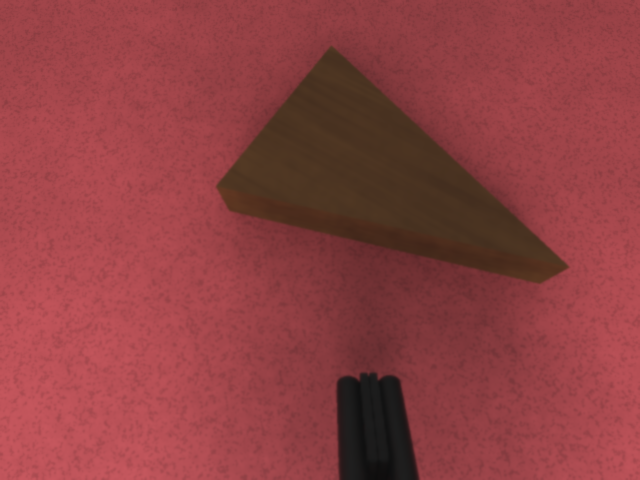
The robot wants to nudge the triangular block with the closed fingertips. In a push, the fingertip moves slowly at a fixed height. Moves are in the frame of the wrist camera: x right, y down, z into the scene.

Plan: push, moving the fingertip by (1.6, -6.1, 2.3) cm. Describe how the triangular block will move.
It slides, and turns counterclockwise by about 25° (seen from above).
